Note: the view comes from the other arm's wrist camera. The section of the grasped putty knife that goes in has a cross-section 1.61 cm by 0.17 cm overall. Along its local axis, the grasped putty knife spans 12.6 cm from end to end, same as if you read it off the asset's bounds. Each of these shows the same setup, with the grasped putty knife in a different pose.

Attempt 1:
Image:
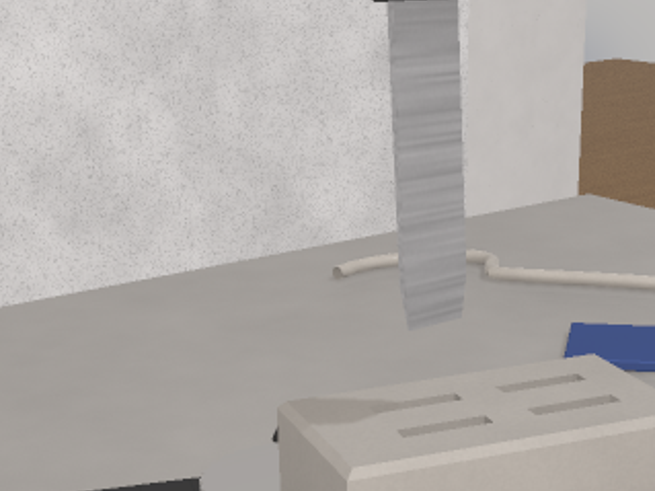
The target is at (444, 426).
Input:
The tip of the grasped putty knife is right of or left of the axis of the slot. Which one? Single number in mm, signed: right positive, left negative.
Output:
-1.9

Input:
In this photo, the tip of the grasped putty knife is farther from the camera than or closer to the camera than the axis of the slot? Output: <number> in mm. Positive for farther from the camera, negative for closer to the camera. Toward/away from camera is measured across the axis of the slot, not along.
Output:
8.1

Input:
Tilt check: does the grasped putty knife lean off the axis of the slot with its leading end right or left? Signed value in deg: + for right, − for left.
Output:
2.4

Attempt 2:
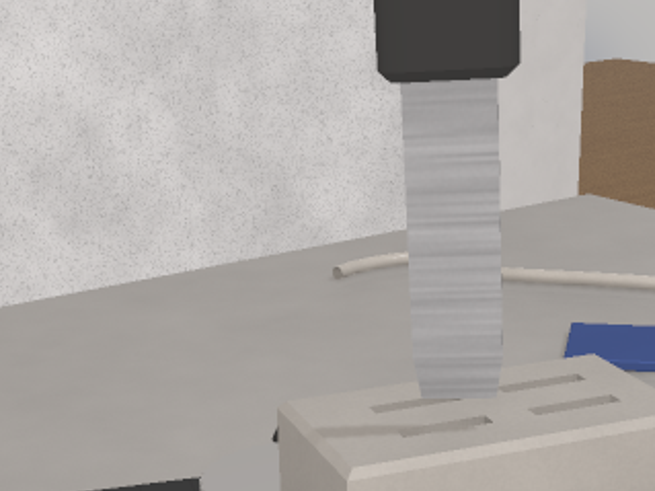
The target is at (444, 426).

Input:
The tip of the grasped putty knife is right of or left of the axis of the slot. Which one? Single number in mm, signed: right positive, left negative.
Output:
2.6

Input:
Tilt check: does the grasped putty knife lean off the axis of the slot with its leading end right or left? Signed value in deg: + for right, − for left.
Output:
2.3

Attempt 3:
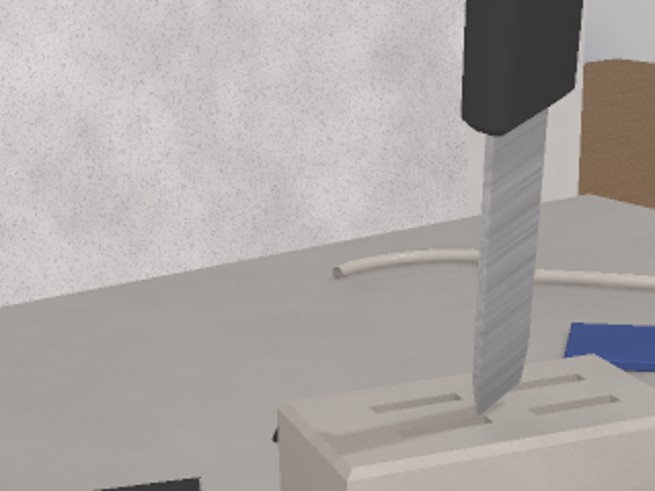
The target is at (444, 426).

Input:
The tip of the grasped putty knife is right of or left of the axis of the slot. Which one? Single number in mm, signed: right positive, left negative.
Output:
9.8

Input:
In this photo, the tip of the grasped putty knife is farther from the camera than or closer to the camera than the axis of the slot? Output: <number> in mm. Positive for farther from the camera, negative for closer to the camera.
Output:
7.7

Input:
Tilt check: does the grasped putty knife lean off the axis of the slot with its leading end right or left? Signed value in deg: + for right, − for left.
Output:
-1.8

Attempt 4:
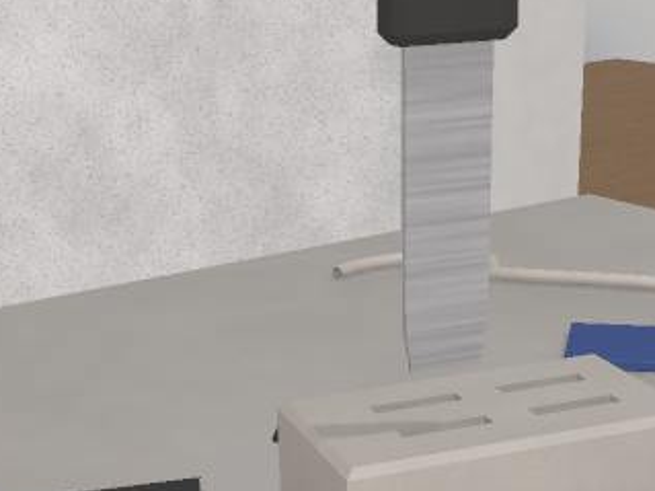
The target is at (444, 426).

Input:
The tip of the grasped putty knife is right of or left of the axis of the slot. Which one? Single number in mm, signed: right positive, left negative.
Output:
0.0

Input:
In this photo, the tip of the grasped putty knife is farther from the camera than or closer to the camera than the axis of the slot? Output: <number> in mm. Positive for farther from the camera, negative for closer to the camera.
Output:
0.0

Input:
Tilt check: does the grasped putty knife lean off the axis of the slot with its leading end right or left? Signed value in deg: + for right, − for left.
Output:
0.0

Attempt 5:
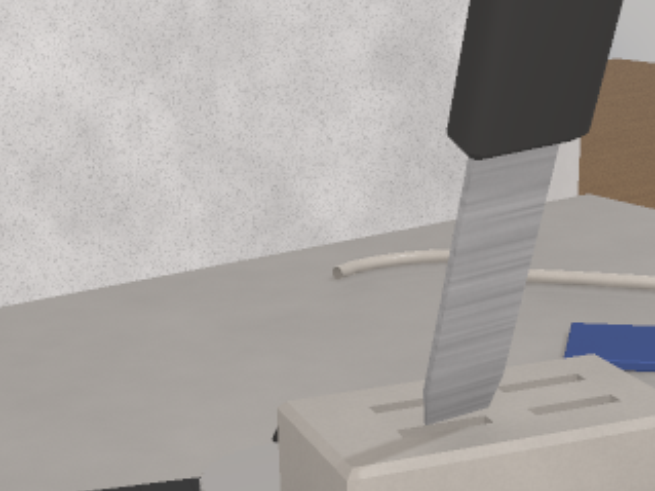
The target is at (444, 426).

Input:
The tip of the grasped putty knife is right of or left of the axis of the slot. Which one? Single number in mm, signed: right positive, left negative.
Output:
2.1

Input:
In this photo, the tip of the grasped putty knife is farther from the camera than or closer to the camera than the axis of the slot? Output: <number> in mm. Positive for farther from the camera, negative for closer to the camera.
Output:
-0.1

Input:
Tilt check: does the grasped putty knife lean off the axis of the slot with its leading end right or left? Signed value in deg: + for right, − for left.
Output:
-8.7

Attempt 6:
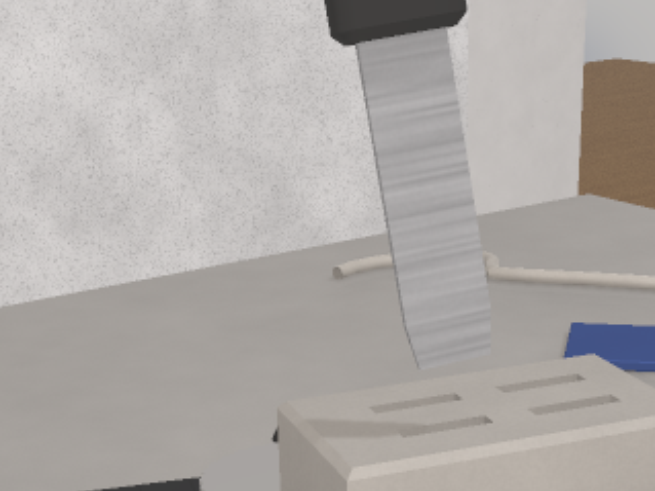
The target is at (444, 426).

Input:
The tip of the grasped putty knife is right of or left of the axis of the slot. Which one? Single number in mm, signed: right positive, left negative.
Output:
1.7

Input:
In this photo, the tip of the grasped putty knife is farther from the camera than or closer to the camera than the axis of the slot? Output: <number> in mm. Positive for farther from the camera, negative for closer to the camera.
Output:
-1.8

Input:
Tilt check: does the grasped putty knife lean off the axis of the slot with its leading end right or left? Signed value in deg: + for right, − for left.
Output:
9.7
